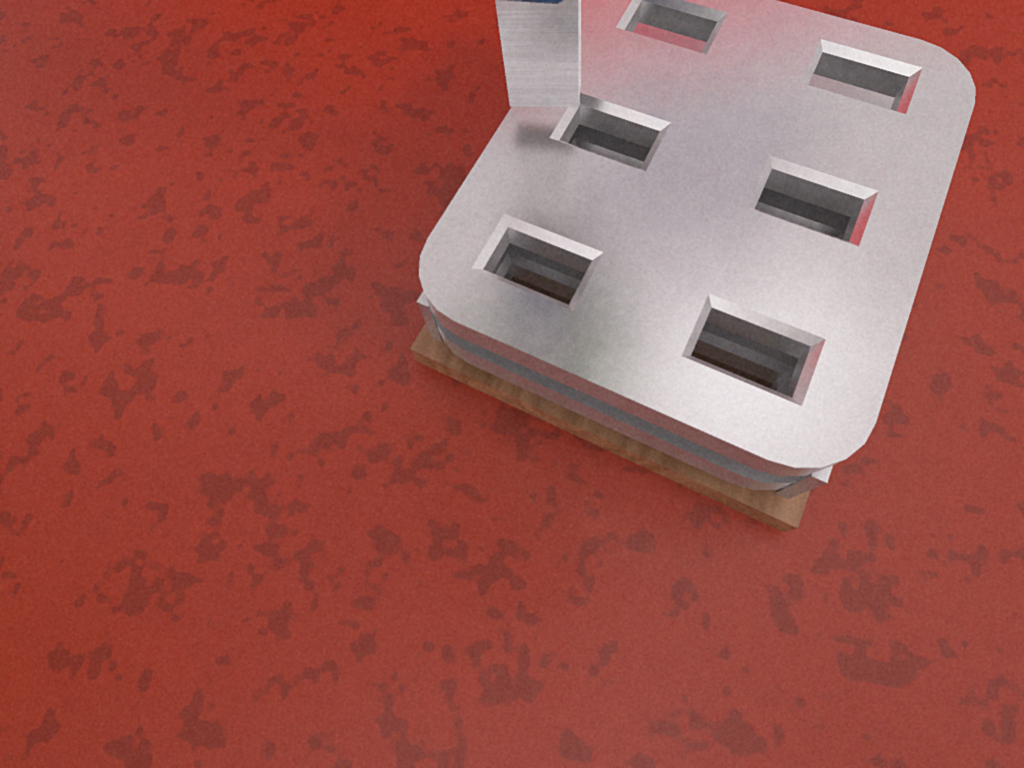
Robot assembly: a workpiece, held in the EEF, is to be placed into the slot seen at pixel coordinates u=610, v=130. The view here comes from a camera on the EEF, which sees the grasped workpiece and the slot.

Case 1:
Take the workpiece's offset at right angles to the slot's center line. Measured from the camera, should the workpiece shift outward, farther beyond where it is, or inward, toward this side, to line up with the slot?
Inward

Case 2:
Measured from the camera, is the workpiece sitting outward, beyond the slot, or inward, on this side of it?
Outward

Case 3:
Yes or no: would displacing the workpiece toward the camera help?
Yes

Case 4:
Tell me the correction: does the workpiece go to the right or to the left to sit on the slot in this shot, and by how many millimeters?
To the right, 15 millimeters

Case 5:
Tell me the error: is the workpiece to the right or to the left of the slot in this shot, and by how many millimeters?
To the left, 15 millimeters

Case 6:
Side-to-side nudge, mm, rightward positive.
15 mm

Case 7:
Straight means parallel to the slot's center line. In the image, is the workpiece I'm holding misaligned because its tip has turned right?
Yes

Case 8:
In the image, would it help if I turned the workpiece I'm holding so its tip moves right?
No

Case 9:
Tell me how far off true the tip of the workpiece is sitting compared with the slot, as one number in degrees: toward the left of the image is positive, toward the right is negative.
-3°

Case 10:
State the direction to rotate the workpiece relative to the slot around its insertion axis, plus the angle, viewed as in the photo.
clockwise, 20°
